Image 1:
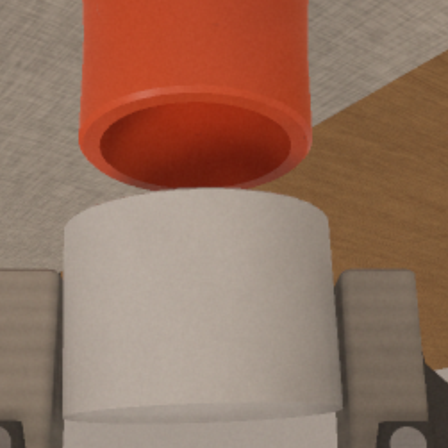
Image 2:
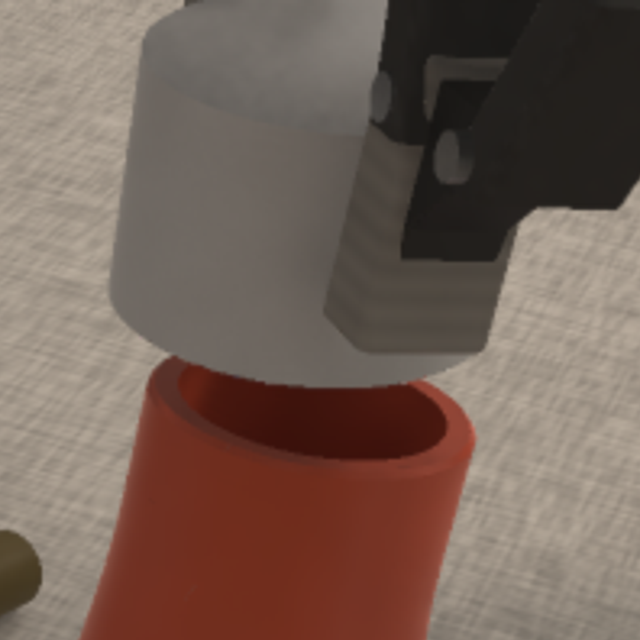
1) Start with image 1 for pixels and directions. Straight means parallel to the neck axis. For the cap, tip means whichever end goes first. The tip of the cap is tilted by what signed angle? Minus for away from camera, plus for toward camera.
+4°
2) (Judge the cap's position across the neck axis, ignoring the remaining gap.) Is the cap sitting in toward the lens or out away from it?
out
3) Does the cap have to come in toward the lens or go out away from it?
in
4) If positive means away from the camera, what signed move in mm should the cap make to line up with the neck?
-4.2 mm
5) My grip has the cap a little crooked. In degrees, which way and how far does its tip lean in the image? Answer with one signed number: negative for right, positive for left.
2°
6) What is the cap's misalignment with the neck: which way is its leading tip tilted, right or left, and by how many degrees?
Left, 2 degrees
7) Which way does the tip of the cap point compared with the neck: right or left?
Left
